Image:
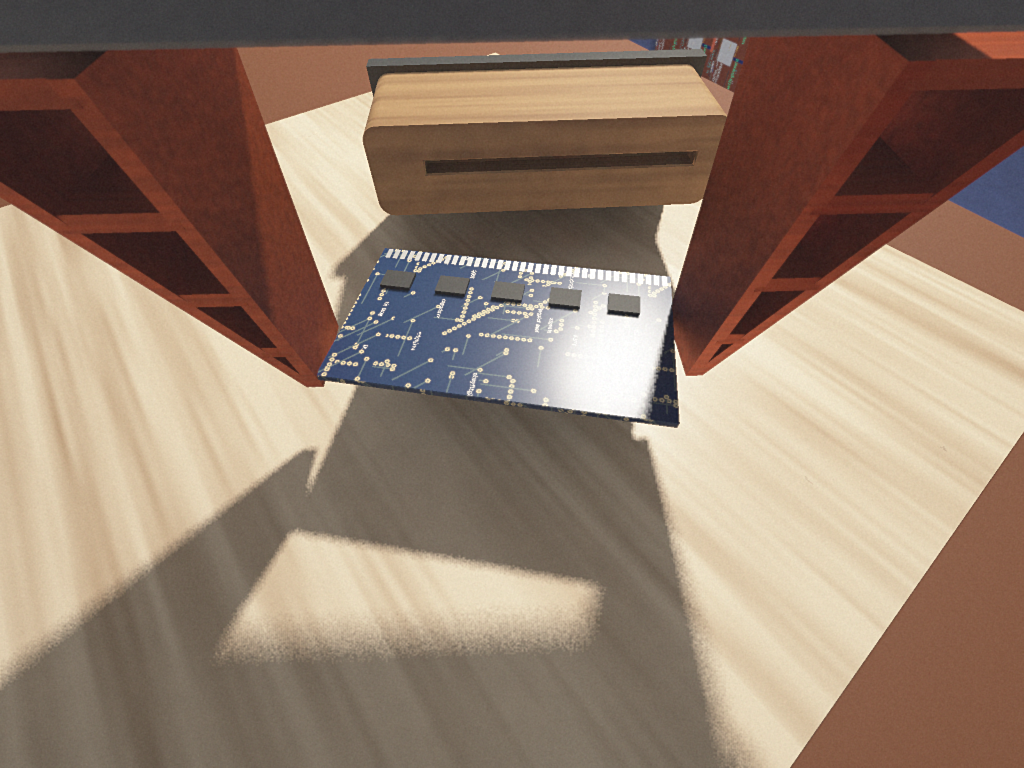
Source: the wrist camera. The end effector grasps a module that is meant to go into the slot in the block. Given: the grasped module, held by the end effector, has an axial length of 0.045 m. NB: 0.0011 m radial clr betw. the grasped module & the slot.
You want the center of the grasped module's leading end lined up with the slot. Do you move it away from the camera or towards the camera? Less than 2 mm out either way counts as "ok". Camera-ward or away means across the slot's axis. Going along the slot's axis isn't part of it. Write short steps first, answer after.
Leading end at (523, 263), slot at (561, 163)
Gap along the axis ≈ 31.4 mm
Pushed straight in, it lands at (516, 196)
Its miss has a component of 22.8 px away from the camera
Scale that way ≈ 3.16 px/mm
Offset = 22.8 / 3.16 = 7.2 mm
Answer: towards

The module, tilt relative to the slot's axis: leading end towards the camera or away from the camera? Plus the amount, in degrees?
away, 4°

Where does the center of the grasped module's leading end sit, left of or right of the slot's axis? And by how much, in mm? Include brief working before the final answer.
Leading end at (523, 263), slot at (561, 163)
Gap along the axis ≈ 31.4 mm
Pushed straight in, it lands at (516, 196)
Its miss has a component of 49.9 px left
Scale that way ≈ 3.42 px/mm
Offset = 49.9 / 3.42 = 14.6 mm
Answer: left, 14.6 mm

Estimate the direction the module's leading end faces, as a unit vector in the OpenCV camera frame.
[0.16, -0.78, 0.60]

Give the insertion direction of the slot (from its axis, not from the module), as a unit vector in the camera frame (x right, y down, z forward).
[-0.05, -0.81, 0.59]

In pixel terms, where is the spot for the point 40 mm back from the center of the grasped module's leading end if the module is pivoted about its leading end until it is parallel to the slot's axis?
(536, 387)

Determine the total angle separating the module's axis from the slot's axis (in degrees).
13°
